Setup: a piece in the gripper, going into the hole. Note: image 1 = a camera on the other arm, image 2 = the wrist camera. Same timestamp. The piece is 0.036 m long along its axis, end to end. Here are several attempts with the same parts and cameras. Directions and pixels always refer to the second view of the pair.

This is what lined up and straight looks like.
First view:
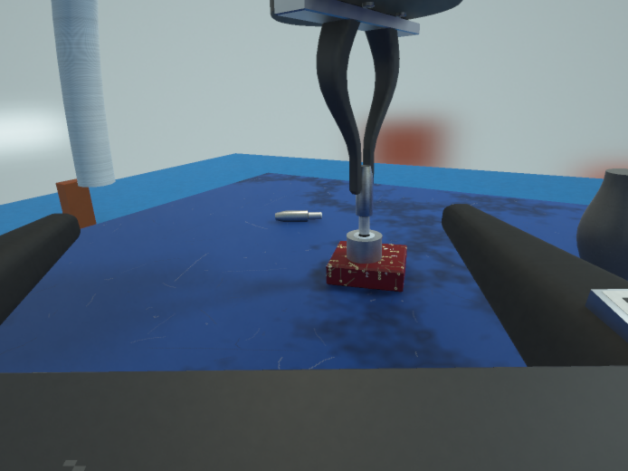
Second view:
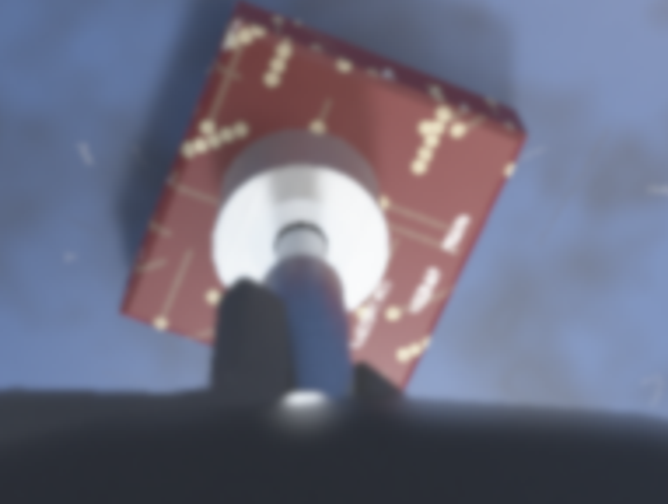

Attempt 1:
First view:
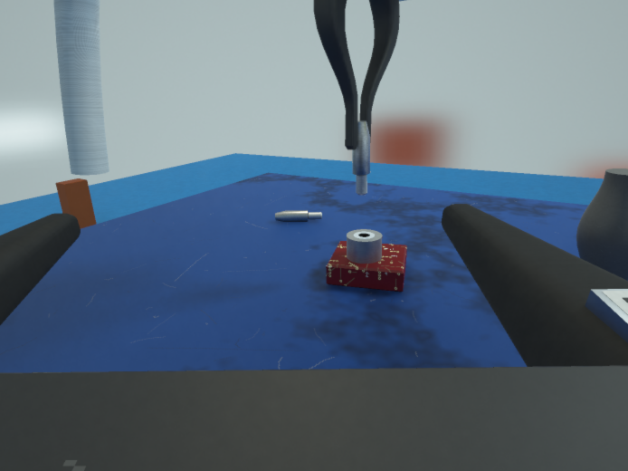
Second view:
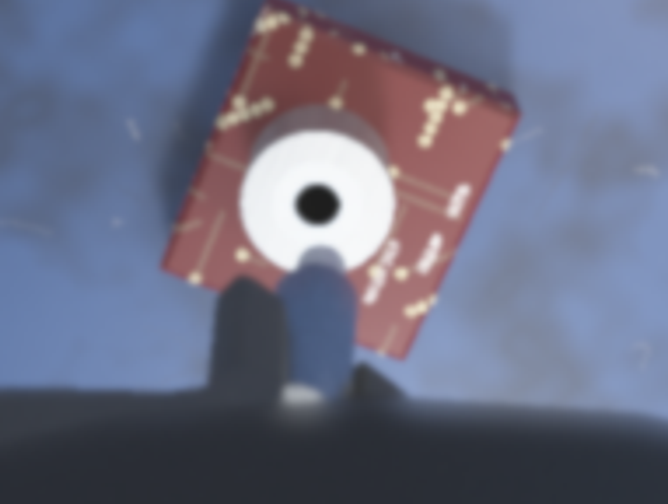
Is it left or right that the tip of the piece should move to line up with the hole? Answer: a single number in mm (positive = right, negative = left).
-1
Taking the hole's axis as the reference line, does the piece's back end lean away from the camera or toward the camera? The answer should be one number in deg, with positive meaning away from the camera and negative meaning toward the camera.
-2
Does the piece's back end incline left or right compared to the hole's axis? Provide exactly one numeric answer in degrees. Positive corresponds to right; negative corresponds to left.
-3
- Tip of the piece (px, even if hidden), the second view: (321, 265)
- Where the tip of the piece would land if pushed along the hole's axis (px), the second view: (325, 196)
